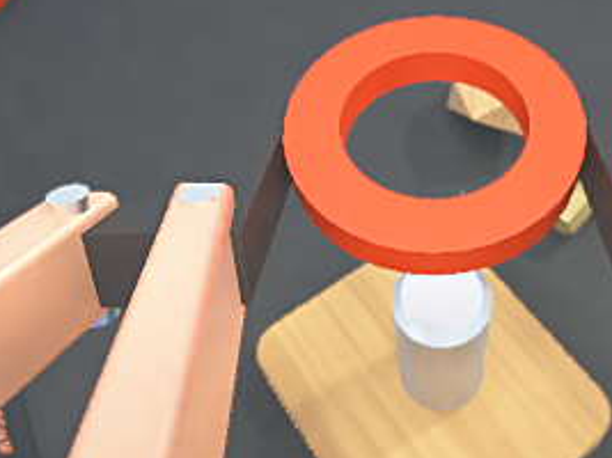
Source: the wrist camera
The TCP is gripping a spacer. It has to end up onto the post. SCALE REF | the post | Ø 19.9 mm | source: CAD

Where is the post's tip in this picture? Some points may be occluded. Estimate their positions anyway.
(441, 294)

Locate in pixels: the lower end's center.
(434, 147)

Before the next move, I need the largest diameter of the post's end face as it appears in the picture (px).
82 px

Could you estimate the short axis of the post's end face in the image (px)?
75 px

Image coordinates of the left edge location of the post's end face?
(400, 294)

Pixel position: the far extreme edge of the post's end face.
(441, 258)

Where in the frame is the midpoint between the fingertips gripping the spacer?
(434, 126)

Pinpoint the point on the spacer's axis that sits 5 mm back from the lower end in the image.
(434, 126)

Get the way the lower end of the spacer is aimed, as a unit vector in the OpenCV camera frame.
[0.01, 0.62, 0.78]

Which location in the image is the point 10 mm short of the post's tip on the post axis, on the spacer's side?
(441, 270)

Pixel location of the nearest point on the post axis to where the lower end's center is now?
(441, 167)

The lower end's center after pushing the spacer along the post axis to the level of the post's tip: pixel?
(436, 277)

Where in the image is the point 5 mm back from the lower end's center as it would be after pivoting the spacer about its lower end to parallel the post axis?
(434, 126)

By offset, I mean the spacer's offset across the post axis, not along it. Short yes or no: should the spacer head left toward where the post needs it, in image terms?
No

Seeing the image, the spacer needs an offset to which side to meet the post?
The right

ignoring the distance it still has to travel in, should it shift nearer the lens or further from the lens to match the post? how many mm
nearer the lens, 3.9 mm

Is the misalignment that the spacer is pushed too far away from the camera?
Yes
